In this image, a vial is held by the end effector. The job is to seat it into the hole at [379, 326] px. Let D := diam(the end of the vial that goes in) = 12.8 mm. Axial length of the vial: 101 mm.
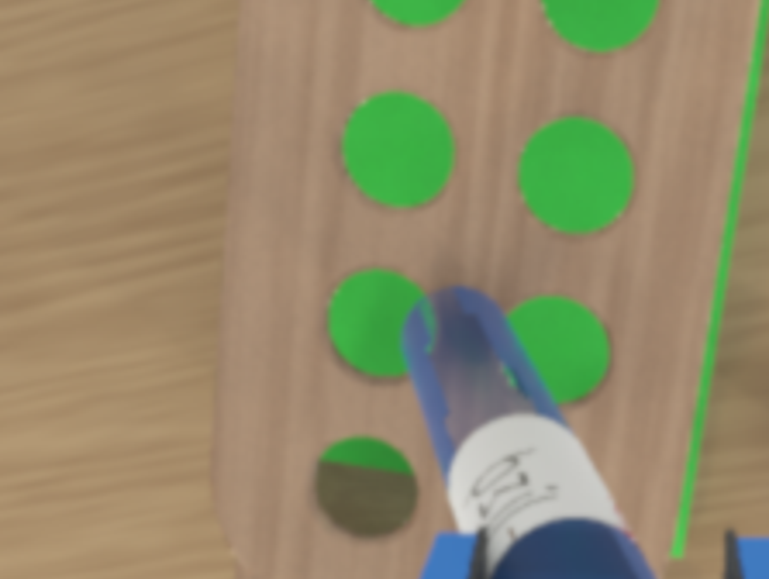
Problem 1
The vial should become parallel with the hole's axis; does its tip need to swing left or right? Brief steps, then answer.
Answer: Tip at [455, 337]
50 mm back along its center line: [520, 483]
If it were straight, that would be at [354, 467]
The difference has a component of 160.5 px right
At about 10.95 px/mm, that's 160.5 / 10.95 = 14.7 mm
Its tail end leans asin(14.7 / 50) = 17° that way, so its tip points left
Final answer: right
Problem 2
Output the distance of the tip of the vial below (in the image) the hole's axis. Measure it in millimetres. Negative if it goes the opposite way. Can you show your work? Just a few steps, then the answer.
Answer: Tip at [455, 337], hole at [379, 326]
Gap along the axis ≈ 1.8 mm
Pushed straight in, it lands at [457, 333]
Its miss has a component of 5.3 px down in the image
Scale that way ≈ 8.22 px/mm
Offset = 5.3 / 8.22 = 0.6 mm
Final answer: 0.6
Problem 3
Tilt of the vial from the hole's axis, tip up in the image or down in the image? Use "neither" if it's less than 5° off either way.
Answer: neither
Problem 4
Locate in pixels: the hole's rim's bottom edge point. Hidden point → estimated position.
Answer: [380, 380]
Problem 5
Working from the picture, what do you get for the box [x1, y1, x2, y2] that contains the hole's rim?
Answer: [323, 270, 434, 380]
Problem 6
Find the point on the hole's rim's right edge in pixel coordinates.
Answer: [434, 327]
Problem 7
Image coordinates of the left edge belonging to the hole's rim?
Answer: [323, 324]
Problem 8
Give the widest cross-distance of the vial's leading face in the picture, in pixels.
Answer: 98
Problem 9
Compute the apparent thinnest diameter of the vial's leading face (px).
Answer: 94
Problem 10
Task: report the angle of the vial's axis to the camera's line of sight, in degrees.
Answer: 17
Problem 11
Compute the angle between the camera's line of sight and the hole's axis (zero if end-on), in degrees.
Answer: 18
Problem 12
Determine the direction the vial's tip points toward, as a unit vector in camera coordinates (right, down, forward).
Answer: [-0.18, -0.34, 0.92]
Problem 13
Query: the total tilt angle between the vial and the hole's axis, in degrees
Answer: 17
